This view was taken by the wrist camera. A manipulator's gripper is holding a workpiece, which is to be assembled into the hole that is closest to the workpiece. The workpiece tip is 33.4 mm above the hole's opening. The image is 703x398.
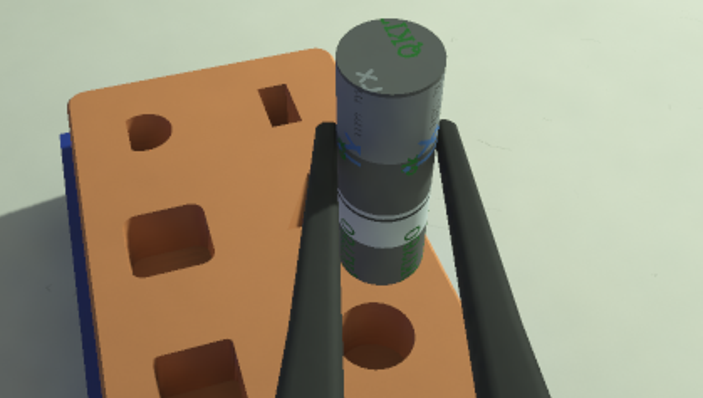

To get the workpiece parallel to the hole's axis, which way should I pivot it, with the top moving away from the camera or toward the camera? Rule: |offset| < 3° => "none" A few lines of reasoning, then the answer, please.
Tip at [380, 248]
50 mm back along its center line: [388, 94]
If it were straight, that would be at [388, 73]
The difference has a component of 19.3 px toward the camera
At about 3.33 px/mm, that's 19.3 / 3.33 = 5.8 mm
Its top leans asin(5.8 / 50) = 7° that way, so its tip points away from the camera
Answer: away
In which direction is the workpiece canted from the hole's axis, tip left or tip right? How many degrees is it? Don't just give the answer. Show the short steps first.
Tip at [380, 248]
50 mm back along its center line: [388, 94]
If it were straight, that would be at [388, 73]
The difference has a component of 1.5 px right
At about 5.36 px/mm, that's 1.5 / 5.36 = 0.3 mm
Its top leans asin(0.3 / 50) = 0° that way
Answer: 0°
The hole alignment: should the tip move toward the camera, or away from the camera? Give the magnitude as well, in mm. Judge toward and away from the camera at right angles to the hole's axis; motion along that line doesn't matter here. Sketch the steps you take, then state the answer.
Tip at [380, 248], hole at [374, 334]
Gap along the axis ≈ 33.4 mm
Pushed straight in, it lands at [376, 335]
Its miss has a component of 0.4 px toward the camera
Scale that way ≈ 3.33 px/mm
Offset = 0.4 / 3.33 = 0.1 mm
Answer: away, 0.1 mm
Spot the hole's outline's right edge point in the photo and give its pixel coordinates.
[415, 337]
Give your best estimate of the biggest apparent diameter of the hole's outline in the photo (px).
80 px
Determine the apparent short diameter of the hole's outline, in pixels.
67 px
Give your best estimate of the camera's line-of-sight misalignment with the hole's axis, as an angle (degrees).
35°
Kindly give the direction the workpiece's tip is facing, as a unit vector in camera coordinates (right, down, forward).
[0.01, 0.68, 0.74]
